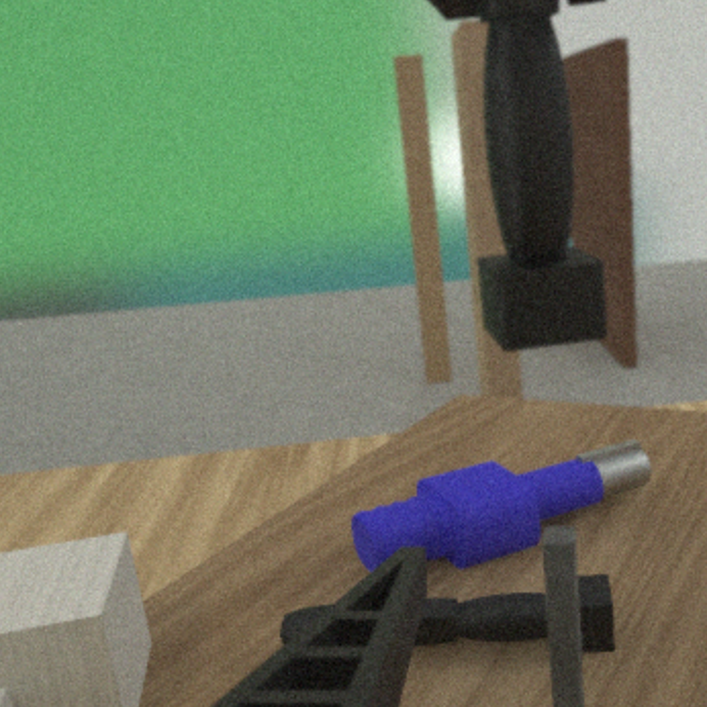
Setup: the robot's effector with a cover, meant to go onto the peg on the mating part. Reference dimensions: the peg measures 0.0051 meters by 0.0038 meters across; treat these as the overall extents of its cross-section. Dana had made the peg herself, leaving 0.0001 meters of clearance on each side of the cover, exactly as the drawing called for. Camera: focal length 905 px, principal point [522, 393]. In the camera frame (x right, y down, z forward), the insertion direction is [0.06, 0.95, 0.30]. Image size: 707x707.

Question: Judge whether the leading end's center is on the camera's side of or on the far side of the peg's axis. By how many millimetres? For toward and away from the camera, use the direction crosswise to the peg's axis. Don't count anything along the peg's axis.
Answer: 3.2 mm to the camera's side
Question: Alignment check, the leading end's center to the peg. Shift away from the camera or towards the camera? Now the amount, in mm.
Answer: 3.2 mm away
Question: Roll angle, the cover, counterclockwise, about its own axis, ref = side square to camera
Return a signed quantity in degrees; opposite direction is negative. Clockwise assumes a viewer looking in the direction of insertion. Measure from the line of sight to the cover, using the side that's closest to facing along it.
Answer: 12
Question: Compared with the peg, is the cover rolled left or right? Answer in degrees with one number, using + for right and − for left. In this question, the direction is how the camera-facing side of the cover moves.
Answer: 19
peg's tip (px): [558, 535]
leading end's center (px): [542, 333]
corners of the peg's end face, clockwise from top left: [545, 526], [575, 526], [572, 544], [541, 544]
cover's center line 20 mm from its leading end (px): [528, 147]
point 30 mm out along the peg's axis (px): [544, 295]
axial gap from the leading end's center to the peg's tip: 26.4 mm
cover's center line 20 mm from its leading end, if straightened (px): [531, 146]
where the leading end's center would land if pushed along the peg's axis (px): [555, 547]
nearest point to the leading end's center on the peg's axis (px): [546, 326]
